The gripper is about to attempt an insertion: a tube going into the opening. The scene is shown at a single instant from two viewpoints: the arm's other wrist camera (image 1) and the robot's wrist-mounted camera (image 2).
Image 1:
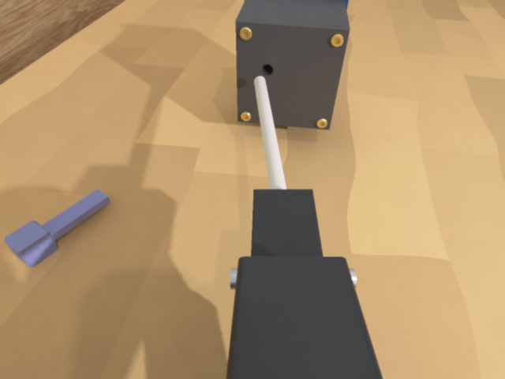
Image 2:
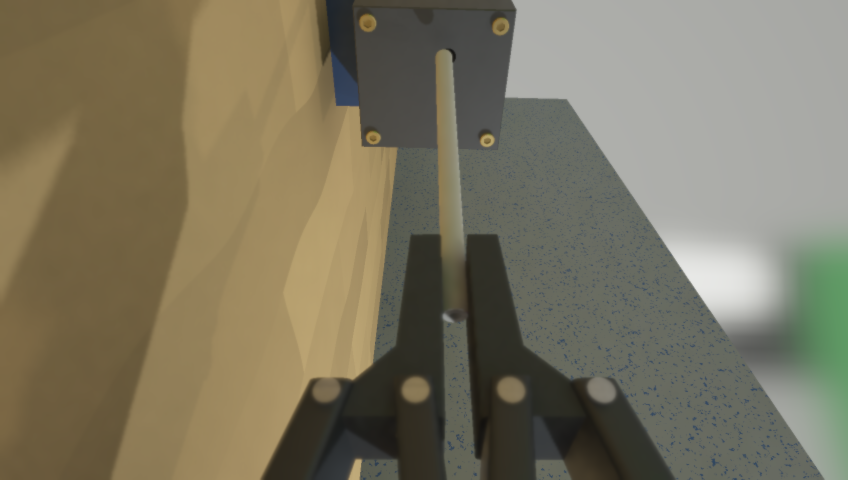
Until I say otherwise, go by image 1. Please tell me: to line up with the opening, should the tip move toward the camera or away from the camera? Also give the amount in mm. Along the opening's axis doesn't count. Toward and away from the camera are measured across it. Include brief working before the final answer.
Image 1: tip at x=259, y=81, opening at x=267, y=69
Image 2: tip at x=443, y=57, opening at x=447, y=56
Let g be the gap along the axis, d the offset away from image 1's camera, and s the offset to the right in image 1
s ≈ -2.7 mm
In image 1 it looks 6.6 mm out along the axis: 0.43 g + 0.9 d + 0.01 s = 6.6
In image 2 it looks 0.0 mm out along the axis: 0.32 g - 0.31 d + 0.9 s = 0.0
Solving: g = 10.1 mm, d = 2.6 mm
Answer: toward, 2.6 mm
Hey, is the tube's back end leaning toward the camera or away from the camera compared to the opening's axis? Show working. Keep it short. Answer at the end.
Tip at x=259, y=81
50 mm back along its center line: x=269, y=135
If it were straight, that would be at x=246, y=135
The difference has a component of 4.1 px toward the camera
At about 1.88 px/mm, that's 4.1 / 1.88 = 2.2 mm
Its back end leans asin(2.2 / 50) = 3° that way, so its tip points away from the camera
Answer: toward
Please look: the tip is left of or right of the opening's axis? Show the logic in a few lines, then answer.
Tip at x=259, y=81, opening at x=267, y=69
Gap along the axis ≈ 9.9 mm
Pushed straight in, it lands at x=261, y=72
Its miss has a component of 4.9 px left
Scale that way ≈ 1.8 px/mm
Offset = 4.9 / 1.8 = 2.7 mm
Answer: left
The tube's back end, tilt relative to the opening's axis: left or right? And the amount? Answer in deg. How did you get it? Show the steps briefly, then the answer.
Tip at x=259, y=81
50 mm back along its center line: x=269, y=135
If it were straight, that would be at x=246, y=135
The difference has a component of 21.8 px right
At about 2.29 px/mm, that's 21.8 / 2.29 = 9.5 mm
Its back end leans asin(9.5 / 50) = 11° that way, so its tip points left
Answer: right, 11°
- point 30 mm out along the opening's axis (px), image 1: x=261, y=97
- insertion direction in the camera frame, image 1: [0.11, -0.70, 0.70]
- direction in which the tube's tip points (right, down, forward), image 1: [-0.08, -0.70, 0.70]
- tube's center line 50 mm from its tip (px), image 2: x=447, y=145
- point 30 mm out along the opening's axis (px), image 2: x=450, y=86
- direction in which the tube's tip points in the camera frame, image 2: [0.00, -0.77, 0.63]
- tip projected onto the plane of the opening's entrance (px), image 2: x=443, y=48
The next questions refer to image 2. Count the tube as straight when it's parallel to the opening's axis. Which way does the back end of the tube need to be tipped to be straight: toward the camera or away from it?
The back end needs to be tipped toward the camera.
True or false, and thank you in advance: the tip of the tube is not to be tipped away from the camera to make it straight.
False
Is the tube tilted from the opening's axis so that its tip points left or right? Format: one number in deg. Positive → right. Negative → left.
1
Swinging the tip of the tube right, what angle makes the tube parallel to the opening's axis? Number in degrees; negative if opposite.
-1
